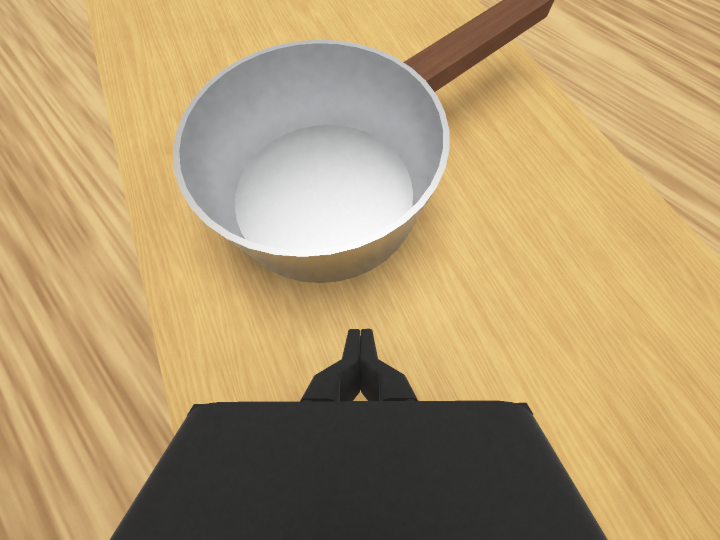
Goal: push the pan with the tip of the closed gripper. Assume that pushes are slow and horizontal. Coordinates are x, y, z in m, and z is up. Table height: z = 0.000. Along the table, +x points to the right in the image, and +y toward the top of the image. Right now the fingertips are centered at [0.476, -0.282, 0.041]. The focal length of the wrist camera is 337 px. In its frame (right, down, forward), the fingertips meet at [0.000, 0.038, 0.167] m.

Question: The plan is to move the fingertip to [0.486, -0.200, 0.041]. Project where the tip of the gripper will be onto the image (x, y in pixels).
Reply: [377, 203]

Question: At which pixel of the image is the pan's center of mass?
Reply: [330, 169]

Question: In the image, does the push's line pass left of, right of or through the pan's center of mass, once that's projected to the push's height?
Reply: Right of it

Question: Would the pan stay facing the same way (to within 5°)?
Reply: No

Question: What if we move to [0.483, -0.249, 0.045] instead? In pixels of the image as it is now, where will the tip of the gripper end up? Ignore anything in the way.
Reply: [373, 281]

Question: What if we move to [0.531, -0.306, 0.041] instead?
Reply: [476, 396]
